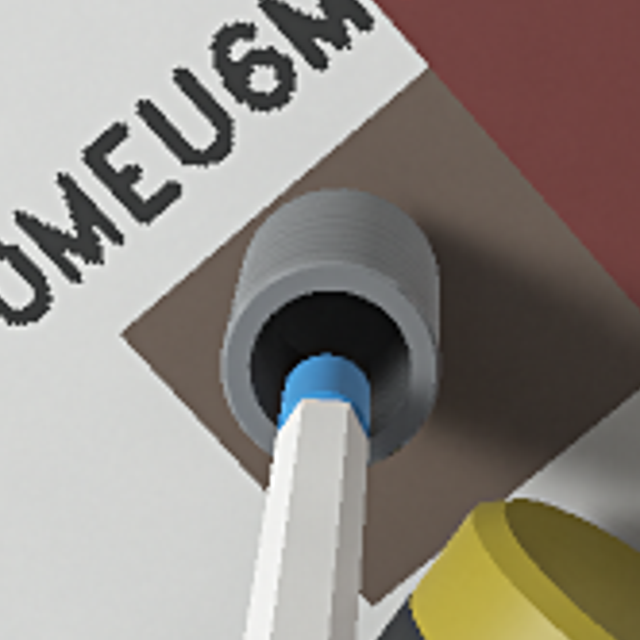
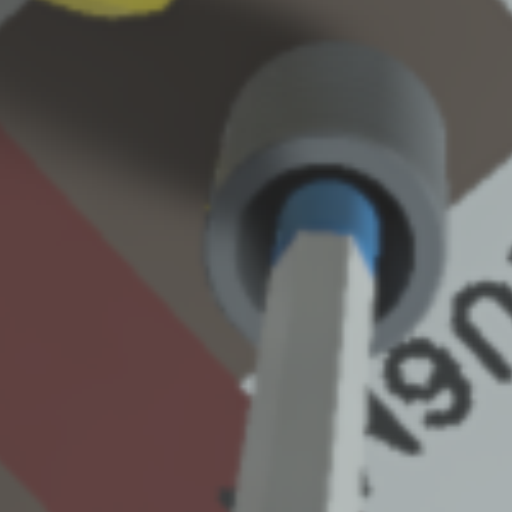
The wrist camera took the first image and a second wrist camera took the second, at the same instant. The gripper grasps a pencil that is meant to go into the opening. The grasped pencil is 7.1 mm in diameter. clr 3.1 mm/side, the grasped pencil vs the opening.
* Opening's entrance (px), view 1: (330, 369)
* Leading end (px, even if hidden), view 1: (327, 393)
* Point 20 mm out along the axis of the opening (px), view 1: (323, 436)
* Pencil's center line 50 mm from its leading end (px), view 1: (306, 590)
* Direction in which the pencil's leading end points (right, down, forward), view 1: [0.00, -0.35, 0.94]
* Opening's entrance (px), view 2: (324, 251)
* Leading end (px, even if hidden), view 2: (327, 225)
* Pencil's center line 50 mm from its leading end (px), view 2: (303, 452)
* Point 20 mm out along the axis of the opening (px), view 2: (315, 333)
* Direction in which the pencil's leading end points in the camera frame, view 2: [0.00, -0.35, 0.94]
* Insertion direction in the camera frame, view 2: [0.00, -0.35, 0.94]
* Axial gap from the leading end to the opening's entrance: 0.2 mm
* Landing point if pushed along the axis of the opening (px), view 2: (328, 224)
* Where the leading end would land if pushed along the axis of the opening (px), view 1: (327, 393)
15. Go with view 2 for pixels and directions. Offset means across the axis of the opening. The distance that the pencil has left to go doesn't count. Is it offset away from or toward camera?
Toward
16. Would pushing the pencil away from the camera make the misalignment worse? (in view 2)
No
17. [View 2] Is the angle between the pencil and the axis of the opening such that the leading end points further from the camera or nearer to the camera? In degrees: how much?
0 degrees
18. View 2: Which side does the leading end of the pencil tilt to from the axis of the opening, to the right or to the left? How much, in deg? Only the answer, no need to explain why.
0 degrees
